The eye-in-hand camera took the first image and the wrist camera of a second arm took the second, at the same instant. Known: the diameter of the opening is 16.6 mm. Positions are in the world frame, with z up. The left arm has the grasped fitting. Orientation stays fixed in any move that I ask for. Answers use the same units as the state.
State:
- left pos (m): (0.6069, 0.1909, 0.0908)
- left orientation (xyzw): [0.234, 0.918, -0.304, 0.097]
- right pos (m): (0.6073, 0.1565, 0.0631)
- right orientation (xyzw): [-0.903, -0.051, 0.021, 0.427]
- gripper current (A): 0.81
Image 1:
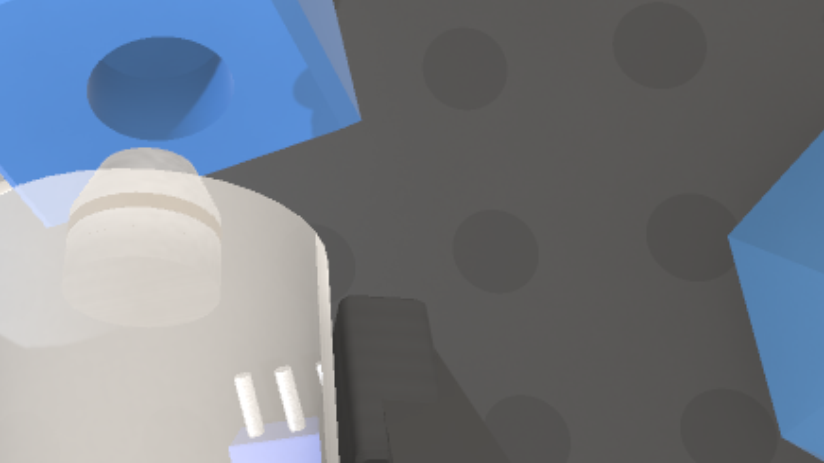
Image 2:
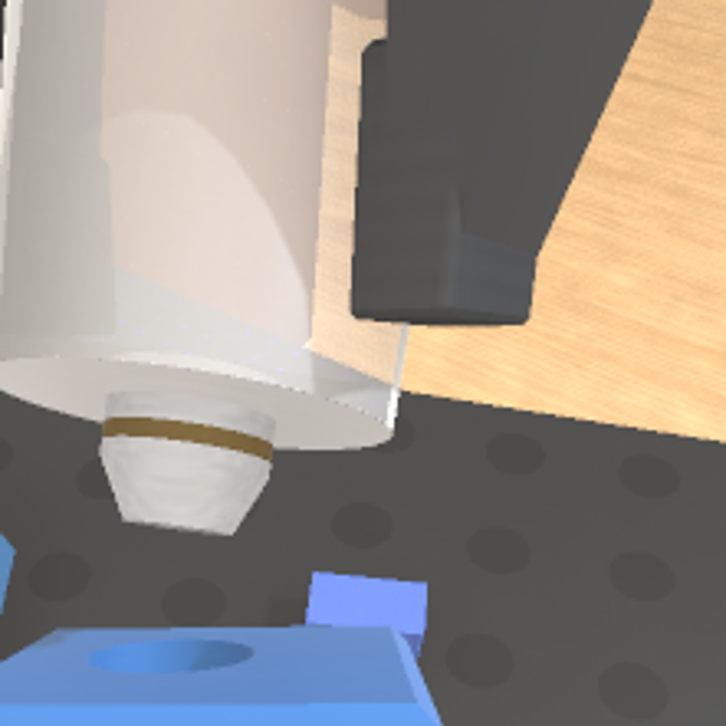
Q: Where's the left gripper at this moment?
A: (0.6069, 0.1909, 0.0908)
